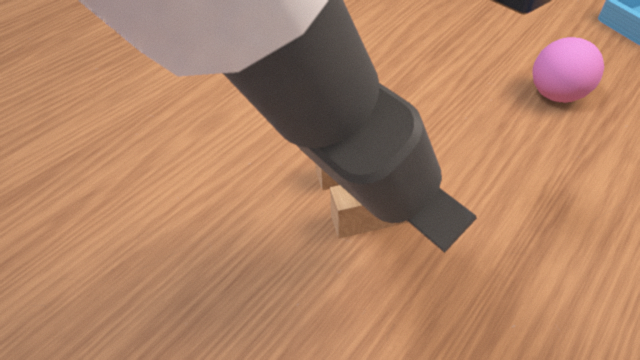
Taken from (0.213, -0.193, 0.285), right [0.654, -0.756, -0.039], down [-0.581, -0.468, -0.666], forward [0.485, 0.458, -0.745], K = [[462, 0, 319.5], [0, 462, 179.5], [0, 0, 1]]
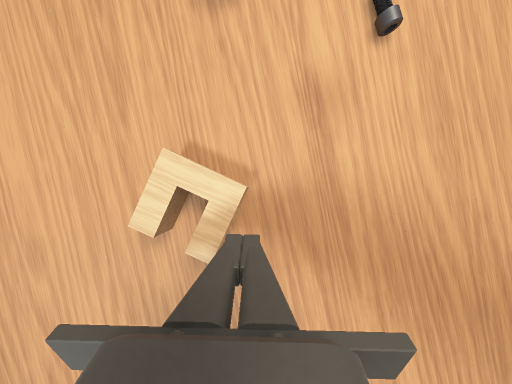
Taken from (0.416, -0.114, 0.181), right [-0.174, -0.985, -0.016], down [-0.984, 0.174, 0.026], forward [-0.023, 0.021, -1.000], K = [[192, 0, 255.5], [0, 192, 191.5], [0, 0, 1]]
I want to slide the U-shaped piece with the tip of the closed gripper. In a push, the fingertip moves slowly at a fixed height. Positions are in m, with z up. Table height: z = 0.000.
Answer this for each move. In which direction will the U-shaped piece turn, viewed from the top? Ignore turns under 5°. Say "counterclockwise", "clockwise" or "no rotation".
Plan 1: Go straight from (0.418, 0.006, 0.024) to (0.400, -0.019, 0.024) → counterclockwise
